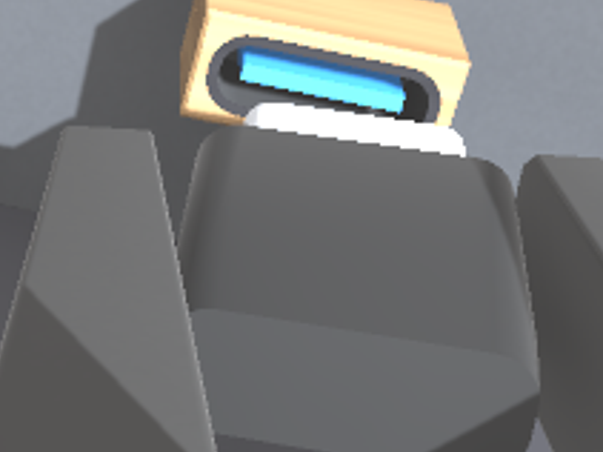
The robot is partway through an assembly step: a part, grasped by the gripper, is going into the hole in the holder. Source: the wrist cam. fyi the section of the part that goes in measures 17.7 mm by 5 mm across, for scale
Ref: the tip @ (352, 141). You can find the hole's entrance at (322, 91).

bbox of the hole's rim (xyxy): [217, 46, 429, 136]
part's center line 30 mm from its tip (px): (345, 320)
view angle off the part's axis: 24°
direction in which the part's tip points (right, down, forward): [0.20, -0.44, 0.87]
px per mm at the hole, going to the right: 11.8
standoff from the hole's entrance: 9.9 mm
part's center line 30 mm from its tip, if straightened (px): (389, 330)
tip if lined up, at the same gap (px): (331, 139)
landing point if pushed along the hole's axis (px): (342, 92)
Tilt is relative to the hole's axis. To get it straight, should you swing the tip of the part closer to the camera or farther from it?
closer
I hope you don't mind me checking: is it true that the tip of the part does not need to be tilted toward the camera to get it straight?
No
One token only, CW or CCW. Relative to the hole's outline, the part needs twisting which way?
CW
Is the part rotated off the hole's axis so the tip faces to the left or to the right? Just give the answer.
right
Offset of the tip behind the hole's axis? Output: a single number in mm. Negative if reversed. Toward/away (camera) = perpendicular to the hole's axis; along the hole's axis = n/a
0.4
